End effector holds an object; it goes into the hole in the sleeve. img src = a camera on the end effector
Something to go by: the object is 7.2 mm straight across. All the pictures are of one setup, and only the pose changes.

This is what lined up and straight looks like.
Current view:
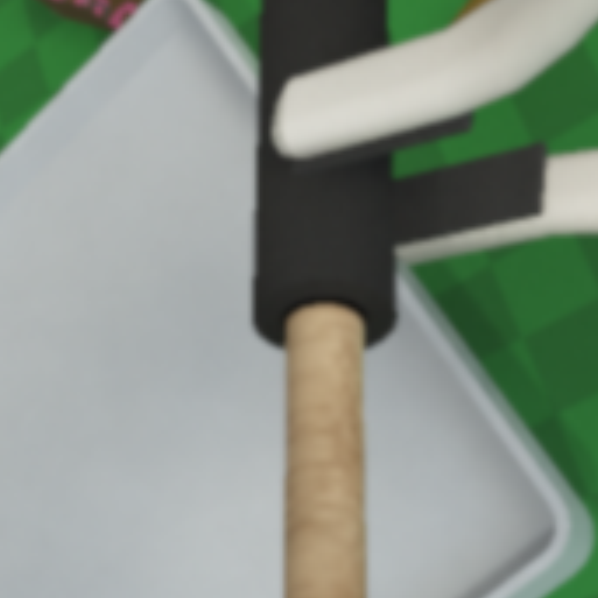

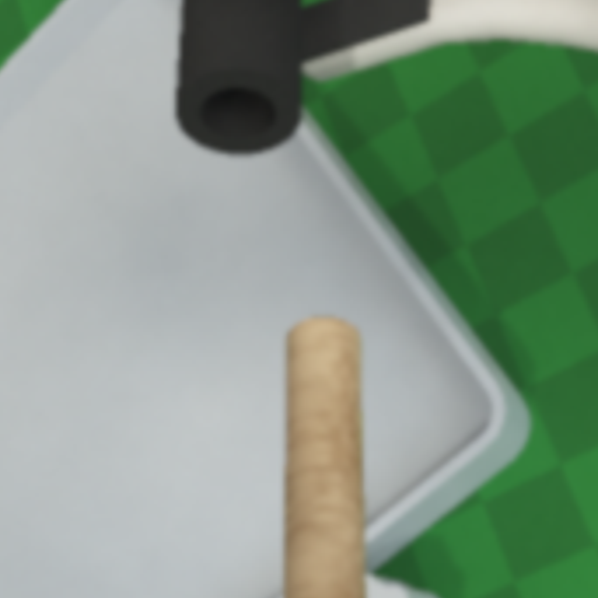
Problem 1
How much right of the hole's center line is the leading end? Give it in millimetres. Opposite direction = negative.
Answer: 9

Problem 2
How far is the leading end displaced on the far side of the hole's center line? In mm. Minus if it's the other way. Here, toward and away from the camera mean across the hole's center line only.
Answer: -2

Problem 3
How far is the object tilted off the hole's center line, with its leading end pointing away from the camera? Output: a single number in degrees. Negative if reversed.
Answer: 2.5

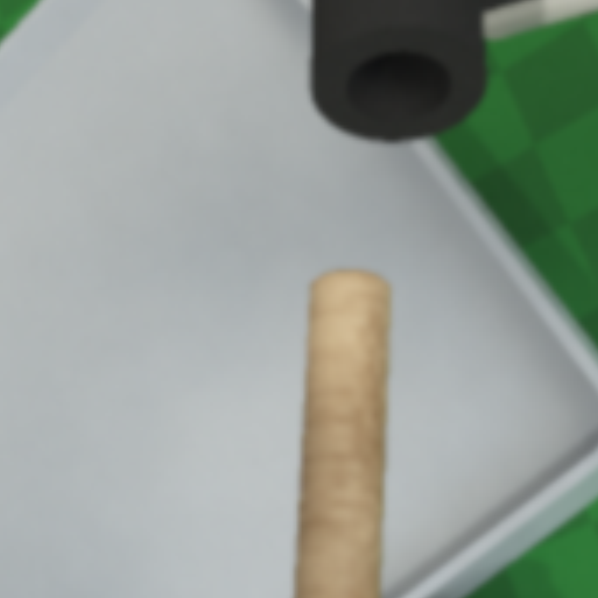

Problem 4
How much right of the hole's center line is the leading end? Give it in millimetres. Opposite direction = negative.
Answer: -4

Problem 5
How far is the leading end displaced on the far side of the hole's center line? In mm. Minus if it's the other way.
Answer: 17

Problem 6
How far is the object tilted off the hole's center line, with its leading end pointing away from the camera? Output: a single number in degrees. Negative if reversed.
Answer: -10.3

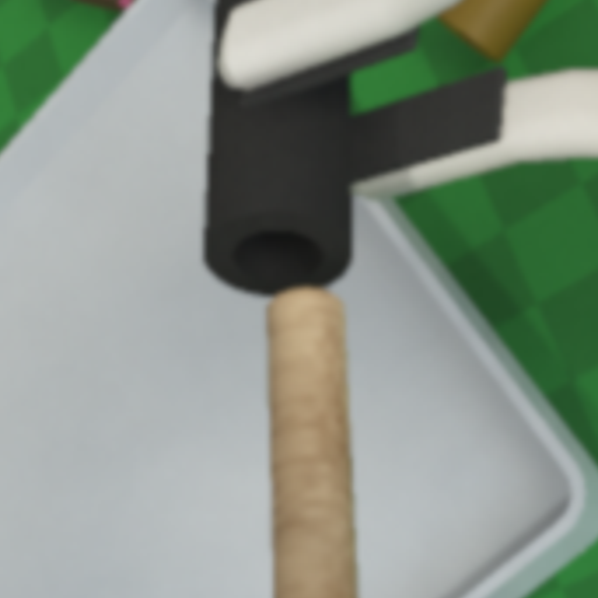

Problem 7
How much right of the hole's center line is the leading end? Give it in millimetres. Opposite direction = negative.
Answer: 3

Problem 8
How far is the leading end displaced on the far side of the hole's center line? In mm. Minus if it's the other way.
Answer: 2

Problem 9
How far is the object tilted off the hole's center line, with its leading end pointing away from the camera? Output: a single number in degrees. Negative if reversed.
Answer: -5.1

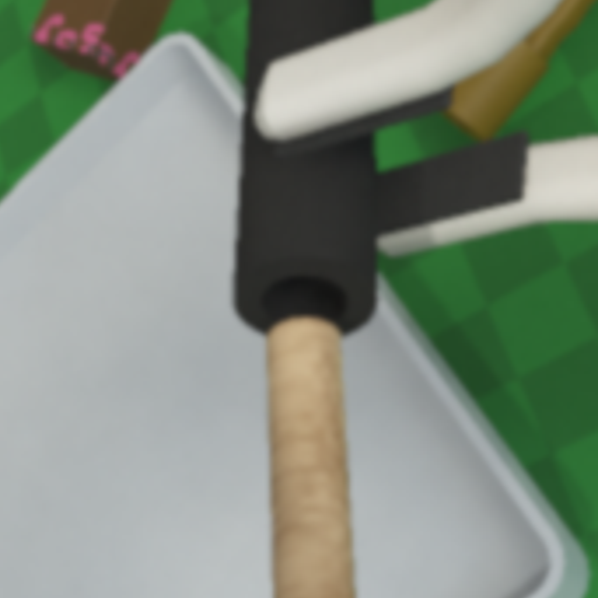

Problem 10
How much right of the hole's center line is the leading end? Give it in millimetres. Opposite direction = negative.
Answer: 0

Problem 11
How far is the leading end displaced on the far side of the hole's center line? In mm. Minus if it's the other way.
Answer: 4

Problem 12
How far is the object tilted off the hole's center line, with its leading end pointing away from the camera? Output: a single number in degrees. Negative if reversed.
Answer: 0.0

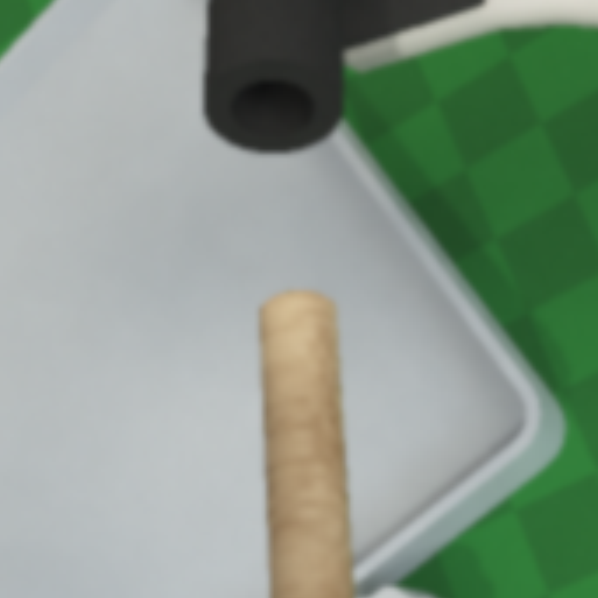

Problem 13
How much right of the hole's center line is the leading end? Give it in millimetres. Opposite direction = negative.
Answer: 3

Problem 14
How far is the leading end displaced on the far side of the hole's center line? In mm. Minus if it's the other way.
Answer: 3

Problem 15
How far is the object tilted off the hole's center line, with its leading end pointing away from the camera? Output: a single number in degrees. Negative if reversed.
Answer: -4.3

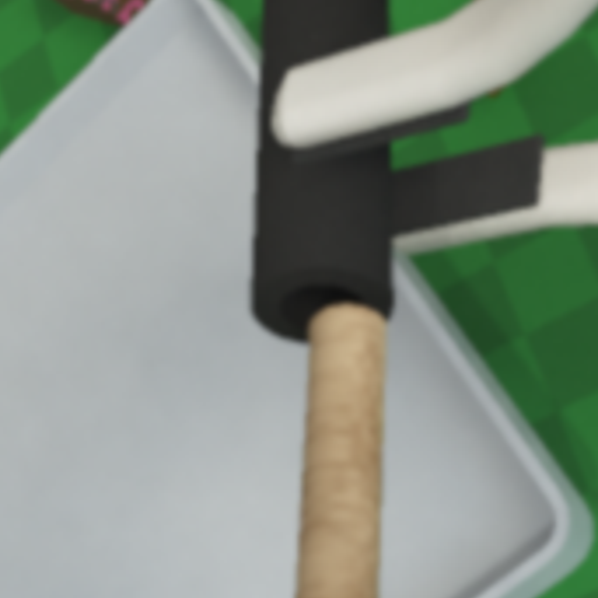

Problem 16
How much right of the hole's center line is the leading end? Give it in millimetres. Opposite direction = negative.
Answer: 3

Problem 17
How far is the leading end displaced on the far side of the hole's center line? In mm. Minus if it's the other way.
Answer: -1
